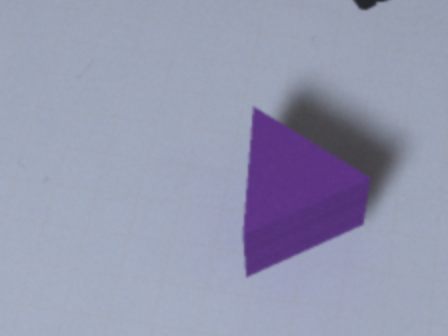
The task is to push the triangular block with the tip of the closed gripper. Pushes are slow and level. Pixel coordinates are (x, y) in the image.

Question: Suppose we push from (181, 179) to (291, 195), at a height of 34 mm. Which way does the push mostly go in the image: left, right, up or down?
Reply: right

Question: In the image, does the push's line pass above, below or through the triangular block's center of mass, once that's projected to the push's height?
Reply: Below it

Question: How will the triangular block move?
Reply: It slides, and turns counterclockwise by about 30° (seen from above).
